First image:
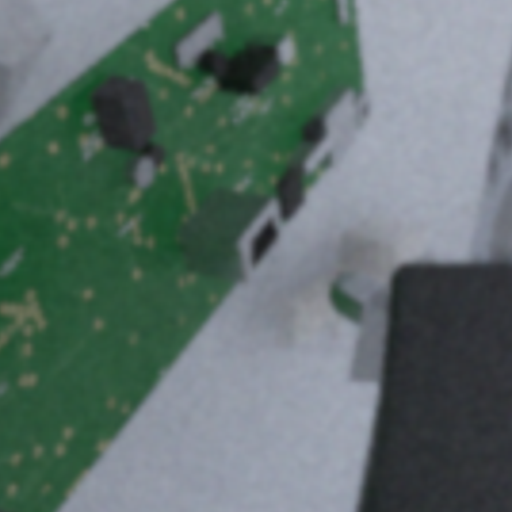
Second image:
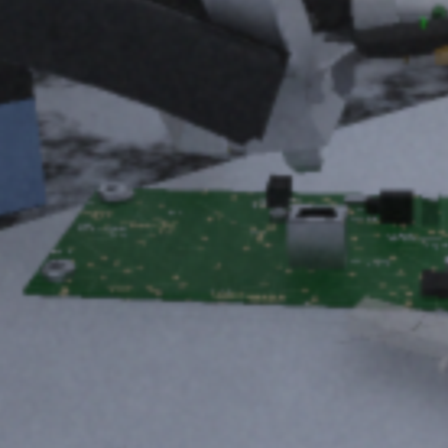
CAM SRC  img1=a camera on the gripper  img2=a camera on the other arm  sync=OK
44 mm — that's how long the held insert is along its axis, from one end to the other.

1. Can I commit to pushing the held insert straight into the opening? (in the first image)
Not yet. Tilt the held insert's tail end 17.1° toward the top of the picture, pivoting on its tip. Twist it 8.1° anticlockwise, as seen from its tail end. Move the held insert 3.8 mm toward the top of the picture and 3.1 mm toward the viewer. Then guide it straight in.
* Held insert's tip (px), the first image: [338, 283]
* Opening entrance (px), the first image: [263, 241]
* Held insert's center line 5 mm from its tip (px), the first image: [366, 299]
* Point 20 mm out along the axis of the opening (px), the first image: [392, 266]
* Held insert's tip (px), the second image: [310, 168]
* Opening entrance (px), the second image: [317, 212]
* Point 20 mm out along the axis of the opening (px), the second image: [313, 115]
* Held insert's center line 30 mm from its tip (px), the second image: [262, 30]
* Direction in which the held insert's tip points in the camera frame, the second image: [0.29, 0.85, 0.44]
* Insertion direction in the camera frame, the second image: [0.04, 0.95, 0.31]
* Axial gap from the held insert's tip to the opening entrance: 11.3 mm
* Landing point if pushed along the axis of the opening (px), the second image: [312, 223]
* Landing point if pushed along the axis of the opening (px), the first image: [268, 268]
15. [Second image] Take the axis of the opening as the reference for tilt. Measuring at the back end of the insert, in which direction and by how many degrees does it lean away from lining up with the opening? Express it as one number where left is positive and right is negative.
+14.5°
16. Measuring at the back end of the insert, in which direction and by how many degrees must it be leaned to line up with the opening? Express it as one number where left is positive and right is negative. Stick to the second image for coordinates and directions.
-14.5°
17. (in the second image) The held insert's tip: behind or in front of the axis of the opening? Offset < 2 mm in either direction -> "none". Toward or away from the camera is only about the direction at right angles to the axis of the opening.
In front
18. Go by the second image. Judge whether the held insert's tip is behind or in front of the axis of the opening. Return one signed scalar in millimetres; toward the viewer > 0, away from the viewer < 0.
4.8
